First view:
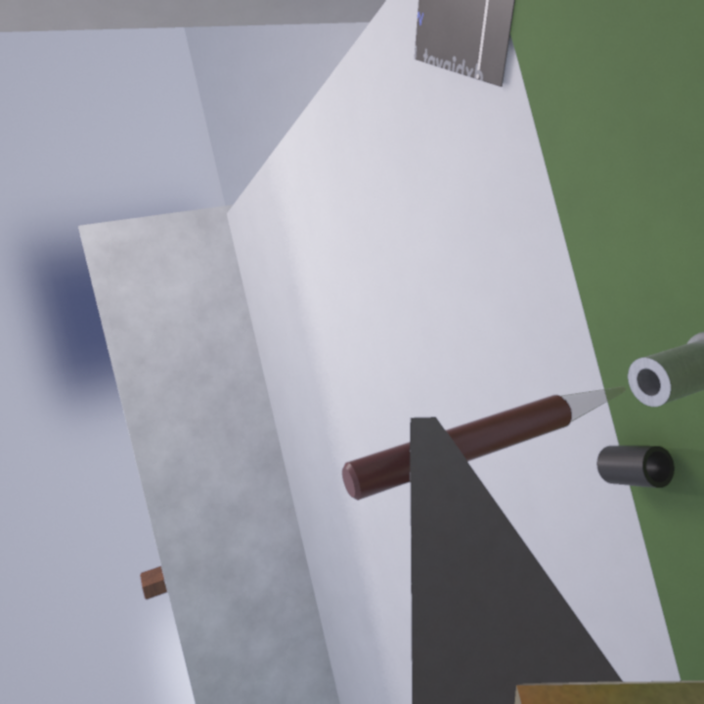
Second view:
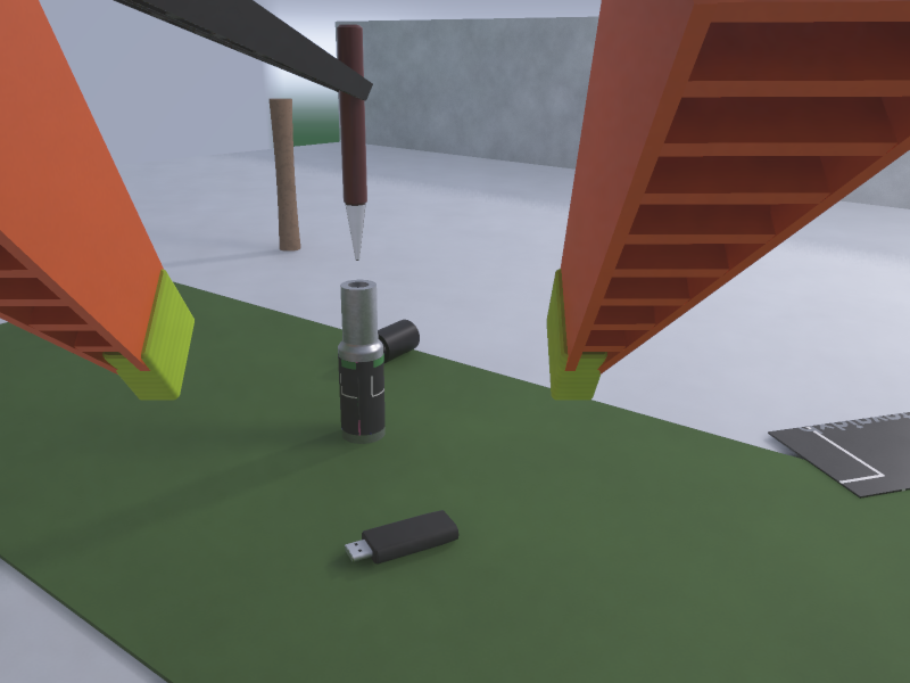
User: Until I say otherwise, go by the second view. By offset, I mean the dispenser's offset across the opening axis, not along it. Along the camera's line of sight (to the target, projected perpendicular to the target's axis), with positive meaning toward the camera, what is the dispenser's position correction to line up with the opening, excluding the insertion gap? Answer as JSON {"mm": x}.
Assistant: {"mm": -0.8}
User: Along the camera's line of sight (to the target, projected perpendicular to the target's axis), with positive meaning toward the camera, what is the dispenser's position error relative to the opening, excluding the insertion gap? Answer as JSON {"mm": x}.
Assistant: {"mm": 0.8}
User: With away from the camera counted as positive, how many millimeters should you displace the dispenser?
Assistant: 0.8 mm
